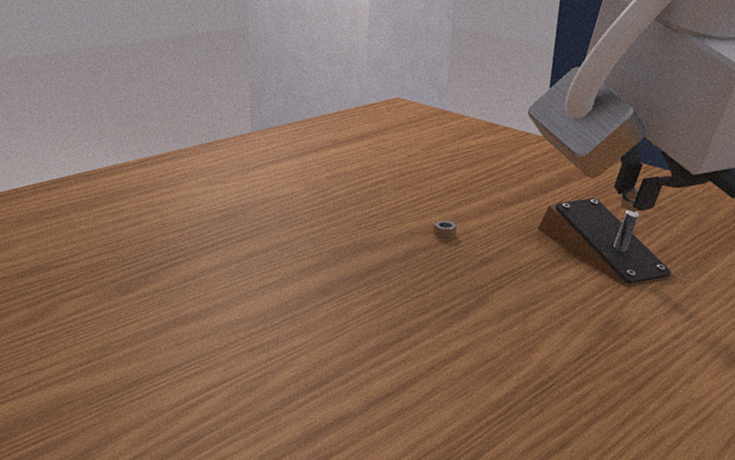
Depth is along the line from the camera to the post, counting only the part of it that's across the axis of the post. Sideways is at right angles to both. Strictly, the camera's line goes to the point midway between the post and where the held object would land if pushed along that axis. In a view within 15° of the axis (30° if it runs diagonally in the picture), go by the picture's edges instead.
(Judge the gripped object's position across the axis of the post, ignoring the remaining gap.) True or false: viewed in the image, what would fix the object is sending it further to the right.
True
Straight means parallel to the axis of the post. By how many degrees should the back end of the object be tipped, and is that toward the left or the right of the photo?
10°, toward the right.
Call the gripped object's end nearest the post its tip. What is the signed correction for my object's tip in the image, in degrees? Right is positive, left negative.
-10°
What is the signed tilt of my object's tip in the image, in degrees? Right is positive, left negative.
10°
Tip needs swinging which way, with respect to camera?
Toward the camera.
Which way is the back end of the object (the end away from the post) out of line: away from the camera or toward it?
Toward it
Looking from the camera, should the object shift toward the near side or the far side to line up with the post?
Far side
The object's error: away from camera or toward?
Toward the camera.
